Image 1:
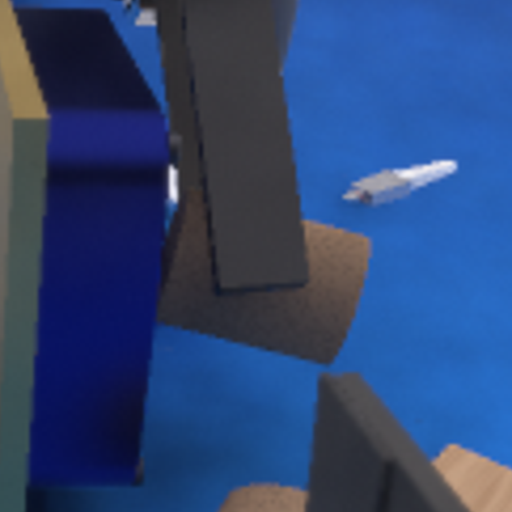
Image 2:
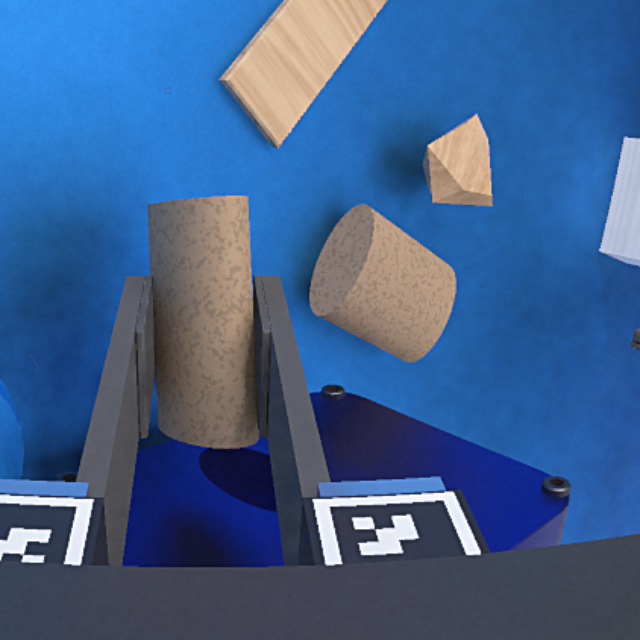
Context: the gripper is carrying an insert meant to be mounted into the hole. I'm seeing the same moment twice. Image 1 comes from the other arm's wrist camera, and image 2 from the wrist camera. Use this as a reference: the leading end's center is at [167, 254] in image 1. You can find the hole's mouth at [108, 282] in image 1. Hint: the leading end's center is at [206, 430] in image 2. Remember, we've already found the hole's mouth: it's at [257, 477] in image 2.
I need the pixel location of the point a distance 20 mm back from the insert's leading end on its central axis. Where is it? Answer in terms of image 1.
[249, 275]

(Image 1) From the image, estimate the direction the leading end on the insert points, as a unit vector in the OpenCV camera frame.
[-0.97, -0.24, -0.04]

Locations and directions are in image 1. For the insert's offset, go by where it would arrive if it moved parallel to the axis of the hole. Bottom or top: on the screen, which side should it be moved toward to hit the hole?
bottom

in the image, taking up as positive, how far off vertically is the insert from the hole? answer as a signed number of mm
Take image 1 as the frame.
+6.1 mm

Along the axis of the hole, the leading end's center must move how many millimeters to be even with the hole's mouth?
15.6 mm

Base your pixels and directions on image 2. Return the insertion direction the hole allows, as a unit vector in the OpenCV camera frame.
[0.01, 0.98, 0.19]

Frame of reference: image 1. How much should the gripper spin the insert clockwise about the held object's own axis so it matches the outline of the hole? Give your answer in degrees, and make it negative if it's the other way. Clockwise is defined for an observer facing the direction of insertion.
-12

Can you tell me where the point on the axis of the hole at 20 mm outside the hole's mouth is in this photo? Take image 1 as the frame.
[198, 282]

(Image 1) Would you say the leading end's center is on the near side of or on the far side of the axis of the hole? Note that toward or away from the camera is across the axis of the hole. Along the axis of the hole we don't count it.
Far side

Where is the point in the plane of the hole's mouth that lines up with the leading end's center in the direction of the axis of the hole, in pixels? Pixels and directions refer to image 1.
[100, 254]

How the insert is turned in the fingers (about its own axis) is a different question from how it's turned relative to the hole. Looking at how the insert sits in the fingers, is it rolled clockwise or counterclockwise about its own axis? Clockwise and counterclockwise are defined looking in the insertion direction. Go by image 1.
Counterclockwise

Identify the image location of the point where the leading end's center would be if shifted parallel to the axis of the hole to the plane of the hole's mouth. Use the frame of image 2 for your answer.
[207, 497]

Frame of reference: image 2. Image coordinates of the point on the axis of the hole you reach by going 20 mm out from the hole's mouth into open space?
[258, 392]

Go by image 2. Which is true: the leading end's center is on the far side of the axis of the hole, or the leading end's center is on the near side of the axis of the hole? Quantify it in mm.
8.4 mm to the near side

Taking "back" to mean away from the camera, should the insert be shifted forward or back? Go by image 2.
back
